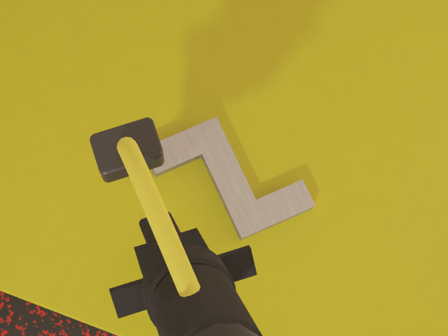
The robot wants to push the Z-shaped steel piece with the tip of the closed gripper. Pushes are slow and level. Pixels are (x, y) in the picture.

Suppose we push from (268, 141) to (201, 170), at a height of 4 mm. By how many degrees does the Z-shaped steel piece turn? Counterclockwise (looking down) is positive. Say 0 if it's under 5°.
27
